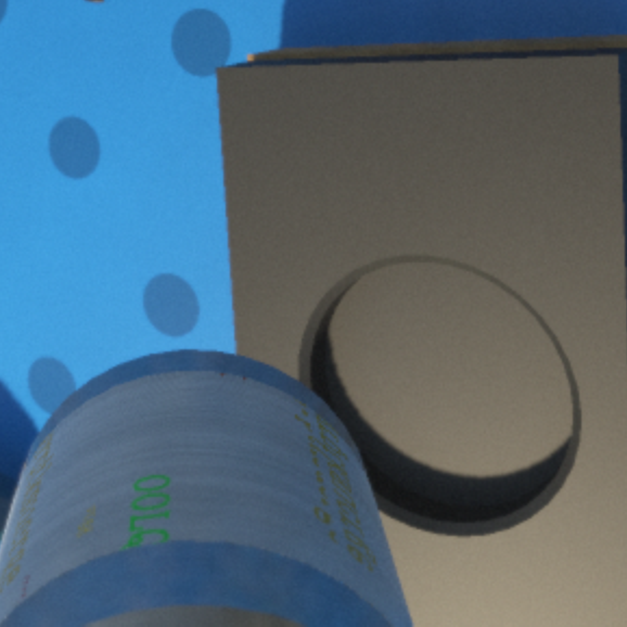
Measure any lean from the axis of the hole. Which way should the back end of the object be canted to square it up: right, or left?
It should be canted left.
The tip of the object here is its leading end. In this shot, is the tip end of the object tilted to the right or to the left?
It's tilted to the left.
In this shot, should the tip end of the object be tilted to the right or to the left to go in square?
It should be tilted to the right.
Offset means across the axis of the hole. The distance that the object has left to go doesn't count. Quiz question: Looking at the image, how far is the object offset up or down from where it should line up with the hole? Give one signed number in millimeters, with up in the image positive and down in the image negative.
+12 mm
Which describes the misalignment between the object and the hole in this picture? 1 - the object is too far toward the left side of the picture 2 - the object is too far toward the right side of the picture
1
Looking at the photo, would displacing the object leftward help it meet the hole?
No
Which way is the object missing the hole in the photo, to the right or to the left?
It's missing it to the left.
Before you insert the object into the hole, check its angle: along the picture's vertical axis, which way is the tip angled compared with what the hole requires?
Up
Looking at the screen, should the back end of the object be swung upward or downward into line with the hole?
upward
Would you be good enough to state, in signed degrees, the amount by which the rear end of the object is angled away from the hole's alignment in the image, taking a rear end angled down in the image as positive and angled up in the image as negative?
+2°
